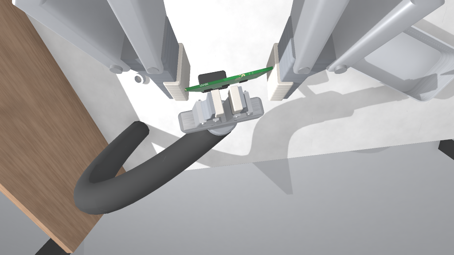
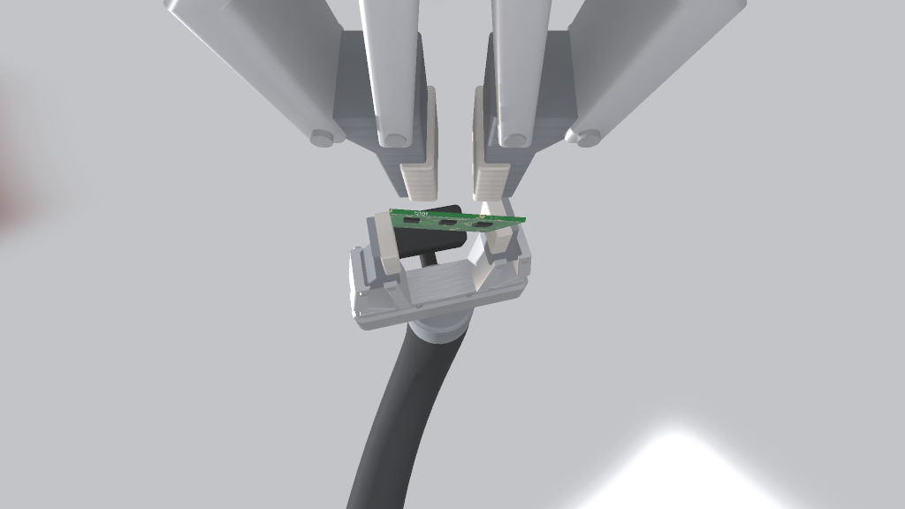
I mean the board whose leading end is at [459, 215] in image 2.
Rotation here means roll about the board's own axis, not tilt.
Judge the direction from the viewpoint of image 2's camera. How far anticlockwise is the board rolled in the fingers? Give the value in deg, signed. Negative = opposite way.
-14

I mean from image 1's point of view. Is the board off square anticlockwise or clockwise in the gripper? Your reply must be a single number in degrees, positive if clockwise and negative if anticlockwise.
-14

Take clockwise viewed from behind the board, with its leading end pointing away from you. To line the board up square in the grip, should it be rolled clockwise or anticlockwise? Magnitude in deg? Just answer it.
Clockwise, 14°
